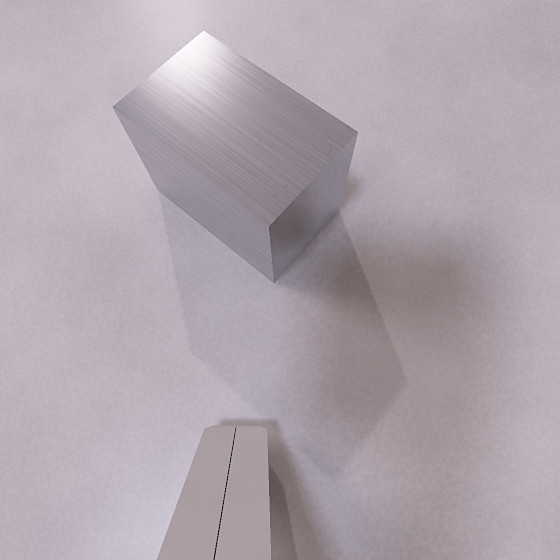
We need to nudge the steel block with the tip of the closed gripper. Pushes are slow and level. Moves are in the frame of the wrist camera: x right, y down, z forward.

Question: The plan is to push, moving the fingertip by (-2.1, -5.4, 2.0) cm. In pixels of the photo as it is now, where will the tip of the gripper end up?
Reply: (160, 186)

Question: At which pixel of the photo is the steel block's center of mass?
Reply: (241, 166)

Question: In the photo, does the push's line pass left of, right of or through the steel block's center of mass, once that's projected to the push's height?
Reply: Left of it

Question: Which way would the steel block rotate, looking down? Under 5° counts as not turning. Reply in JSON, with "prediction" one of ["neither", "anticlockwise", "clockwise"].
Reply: {"prediction": "clockwise"}

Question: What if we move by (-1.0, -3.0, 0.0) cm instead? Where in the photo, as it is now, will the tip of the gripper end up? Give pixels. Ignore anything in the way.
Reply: (187, 284)

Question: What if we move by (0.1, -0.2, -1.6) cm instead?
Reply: (236, 456)
